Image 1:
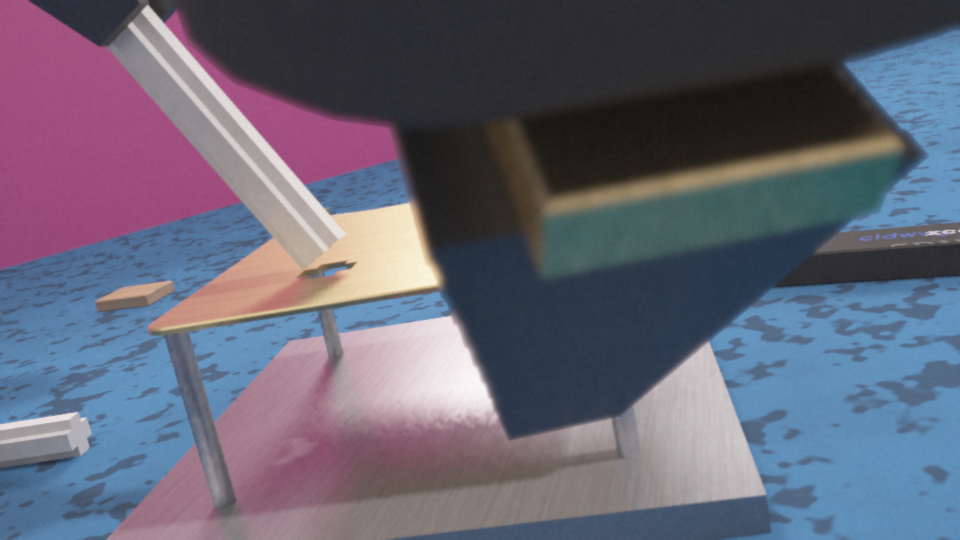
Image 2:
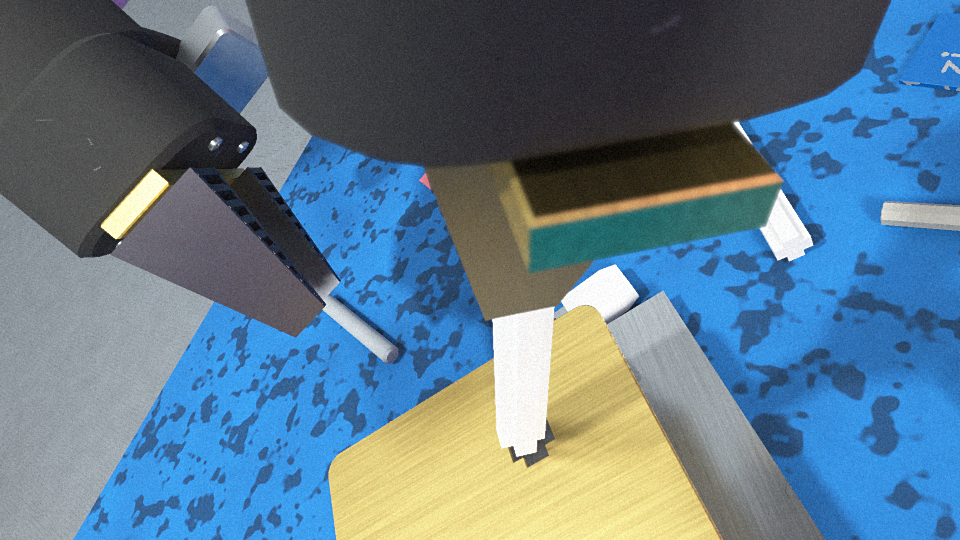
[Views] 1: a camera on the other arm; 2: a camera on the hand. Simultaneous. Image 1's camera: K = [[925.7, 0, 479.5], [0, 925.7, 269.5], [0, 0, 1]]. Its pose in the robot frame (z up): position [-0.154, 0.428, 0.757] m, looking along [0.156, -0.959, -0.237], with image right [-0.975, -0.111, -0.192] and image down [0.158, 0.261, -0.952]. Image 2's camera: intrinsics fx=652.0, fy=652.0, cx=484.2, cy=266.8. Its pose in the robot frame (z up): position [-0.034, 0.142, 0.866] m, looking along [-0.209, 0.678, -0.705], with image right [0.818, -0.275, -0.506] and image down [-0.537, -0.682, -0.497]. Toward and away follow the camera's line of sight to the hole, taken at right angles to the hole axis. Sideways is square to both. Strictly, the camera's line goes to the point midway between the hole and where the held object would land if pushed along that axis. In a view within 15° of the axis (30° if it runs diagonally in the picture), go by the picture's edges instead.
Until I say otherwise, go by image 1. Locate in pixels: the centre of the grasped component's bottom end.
[324, 252]

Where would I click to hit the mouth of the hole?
[327, 269]

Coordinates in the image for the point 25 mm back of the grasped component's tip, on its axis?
[251, 168]

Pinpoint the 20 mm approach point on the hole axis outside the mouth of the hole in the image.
[306, 185]

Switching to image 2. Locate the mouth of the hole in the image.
[529, 439]

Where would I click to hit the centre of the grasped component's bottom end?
[520, 434]

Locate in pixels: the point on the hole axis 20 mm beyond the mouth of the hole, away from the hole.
[492, 414]

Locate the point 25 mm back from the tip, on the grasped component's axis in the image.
[521, 382]

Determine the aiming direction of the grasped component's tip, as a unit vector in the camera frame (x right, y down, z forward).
[0.03, 0.68, 0.73]

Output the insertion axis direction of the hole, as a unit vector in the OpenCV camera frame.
[0.51, 0.50, 0.71]

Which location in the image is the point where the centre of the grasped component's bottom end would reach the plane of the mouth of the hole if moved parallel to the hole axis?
[527, 439]

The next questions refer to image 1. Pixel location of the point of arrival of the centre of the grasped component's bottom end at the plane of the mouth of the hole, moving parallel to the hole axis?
[328, 269]

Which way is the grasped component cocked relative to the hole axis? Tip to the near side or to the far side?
Near side

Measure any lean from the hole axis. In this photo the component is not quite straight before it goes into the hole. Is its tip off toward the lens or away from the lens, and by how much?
Toward the lens, 12°

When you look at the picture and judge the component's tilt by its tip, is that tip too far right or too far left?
The tip is too far right.

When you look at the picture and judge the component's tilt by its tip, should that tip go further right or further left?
The tip should go further left.

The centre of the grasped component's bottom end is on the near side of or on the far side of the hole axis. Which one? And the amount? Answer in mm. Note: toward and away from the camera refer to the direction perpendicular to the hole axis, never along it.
0.5 mm to the near side
